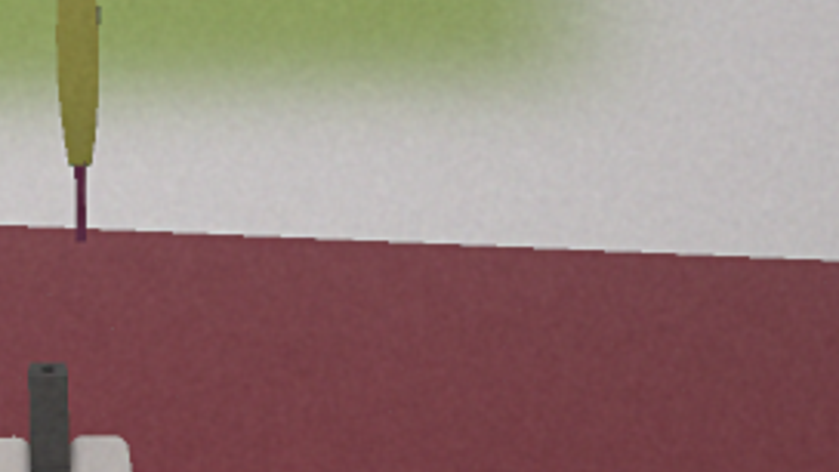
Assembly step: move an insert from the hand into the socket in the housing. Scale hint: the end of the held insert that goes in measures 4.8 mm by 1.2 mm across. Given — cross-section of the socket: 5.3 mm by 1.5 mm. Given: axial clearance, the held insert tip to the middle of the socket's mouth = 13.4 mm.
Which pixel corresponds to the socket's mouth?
(47, 369)
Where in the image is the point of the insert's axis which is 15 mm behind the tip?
(79, 113)
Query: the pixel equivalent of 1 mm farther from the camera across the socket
1.7
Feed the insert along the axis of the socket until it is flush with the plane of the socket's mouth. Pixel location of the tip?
(84, 355)
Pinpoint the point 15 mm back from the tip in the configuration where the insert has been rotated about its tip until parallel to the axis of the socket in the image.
(78, 113)
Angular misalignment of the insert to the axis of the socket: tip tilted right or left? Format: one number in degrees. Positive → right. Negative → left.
0
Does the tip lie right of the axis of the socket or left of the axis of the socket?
right
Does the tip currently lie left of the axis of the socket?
no
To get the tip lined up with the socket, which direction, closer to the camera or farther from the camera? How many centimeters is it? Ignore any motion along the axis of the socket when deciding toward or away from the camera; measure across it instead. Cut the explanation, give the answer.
0.80 cm closer
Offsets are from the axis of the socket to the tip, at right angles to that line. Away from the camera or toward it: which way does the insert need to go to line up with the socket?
toward
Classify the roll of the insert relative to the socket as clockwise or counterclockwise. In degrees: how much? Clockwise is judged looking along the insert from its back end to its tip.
Unclear from this view: probably between 22 deg clockwise and 14 deg counterclockwise. I'd look again from closer, or from another side.
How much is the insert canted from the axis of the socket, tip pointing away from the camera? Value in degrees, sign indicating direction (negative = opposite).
-4
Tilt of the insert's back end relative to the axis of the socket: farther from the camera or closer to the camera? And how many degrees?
4 deg farther
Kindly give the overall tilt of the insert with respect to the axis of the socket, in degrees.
4
